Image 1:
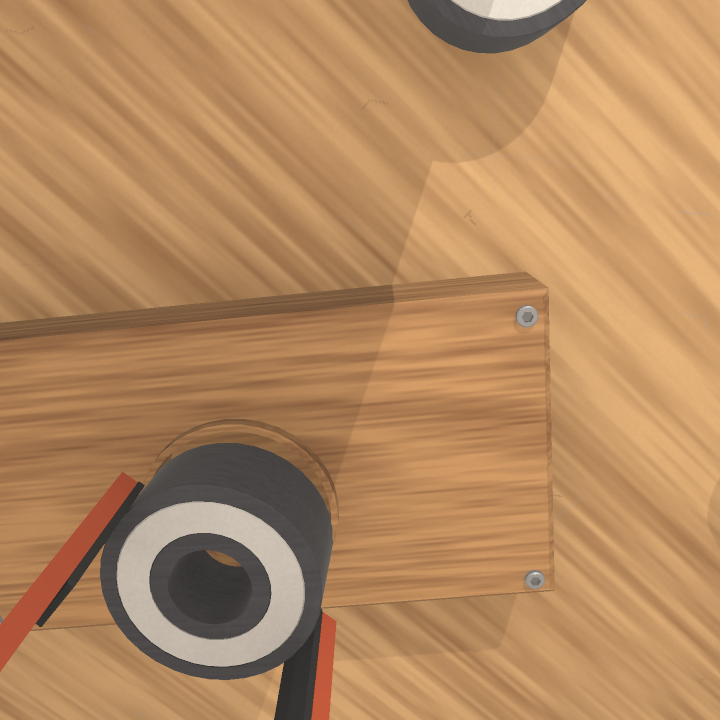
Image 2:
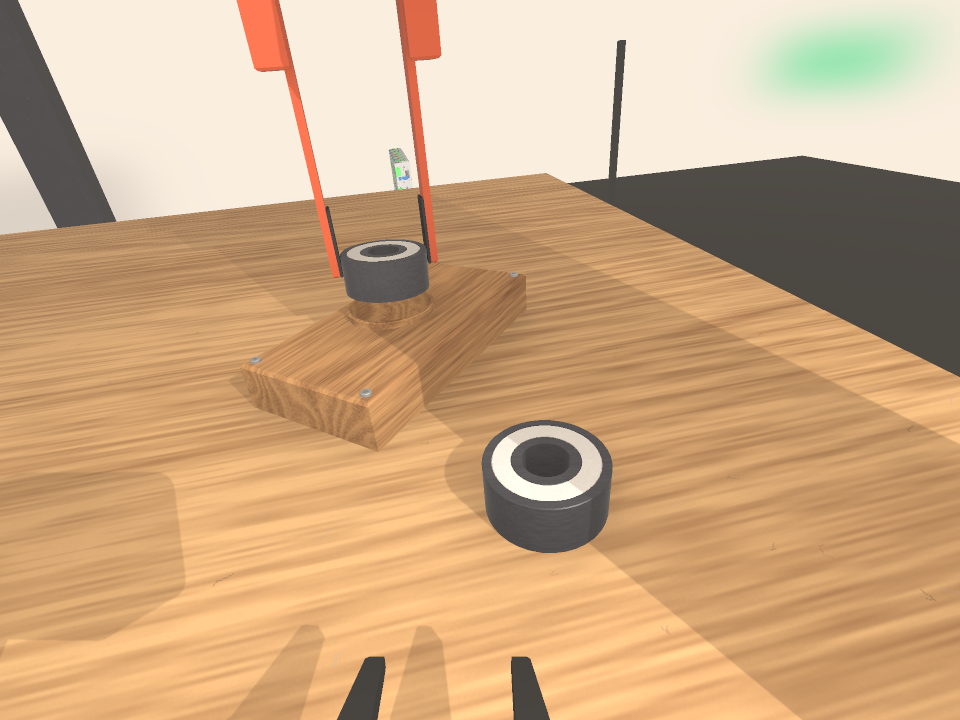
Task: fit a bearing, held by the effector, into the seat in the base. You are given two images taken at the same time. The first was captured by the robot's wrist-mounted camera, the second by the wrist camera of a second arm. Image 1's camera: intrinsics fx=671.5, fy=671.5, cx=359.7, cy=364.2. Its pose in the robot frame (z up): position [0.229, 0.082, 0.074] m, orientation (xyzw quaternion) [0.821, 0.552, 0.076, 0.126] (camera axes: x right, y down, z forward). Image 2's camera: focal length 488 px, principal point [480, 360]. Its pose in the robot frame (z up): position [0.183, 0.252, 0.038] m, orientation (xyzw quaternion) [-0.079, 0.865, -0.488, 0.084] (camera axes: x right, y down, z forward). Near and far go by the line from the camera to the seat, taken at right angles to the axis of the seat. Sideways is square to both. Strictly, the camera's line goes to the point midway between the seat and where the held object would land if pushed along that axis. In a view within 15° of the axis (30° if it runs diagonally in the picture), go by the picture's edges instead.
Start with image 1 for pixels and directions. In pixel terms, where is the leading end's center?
[234, 533]
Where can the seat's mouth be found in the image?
[238, 517]
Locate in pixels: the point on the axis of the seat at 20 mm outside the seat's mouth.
[220, 565]
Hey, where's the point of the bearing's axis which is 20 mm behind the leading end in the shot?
[210, 587]
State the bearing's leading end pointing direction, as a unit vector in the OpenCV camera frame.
[0.06, -0.28, 0.96]
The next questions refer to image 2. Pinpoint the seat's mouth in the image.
[390, 303]
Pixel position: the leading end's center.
[388, 287]
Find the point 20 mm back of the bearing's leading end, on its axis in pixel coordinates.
[383, 250]
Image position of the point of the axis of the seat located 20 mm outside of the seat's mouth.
[384, 269]
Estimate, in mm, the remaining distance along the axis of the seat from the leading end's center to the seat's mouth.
10.6 mm
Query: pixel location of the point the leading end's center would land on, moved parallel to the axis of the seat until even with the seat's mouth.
[391, 305]
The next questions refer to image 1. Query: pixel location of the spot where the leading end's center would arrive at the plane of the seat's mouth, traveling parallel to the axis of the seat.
[243, 510]
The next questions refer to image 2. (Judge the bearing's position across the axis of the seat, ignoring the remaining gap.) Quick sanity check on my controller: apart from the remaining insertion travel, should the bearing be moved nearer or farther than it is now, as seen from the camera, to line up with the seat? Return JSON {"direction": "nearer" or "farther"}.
{"direction": "farther"}
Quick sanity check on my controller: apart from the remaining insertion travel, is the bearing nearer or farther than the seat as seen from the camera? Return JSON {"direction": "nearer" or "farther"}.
{"direction": "nearer"}
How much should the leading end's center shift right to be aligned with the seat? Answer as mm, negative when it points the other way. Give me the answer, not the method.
-0.3
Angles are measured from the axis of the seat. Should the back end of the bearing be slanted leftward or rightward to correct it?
It should be slanted leftward.
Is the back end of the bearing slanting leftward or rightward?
It slants rightward.
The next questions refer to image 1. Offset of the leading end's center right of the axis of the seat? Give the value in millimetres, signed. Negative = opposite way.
0.6
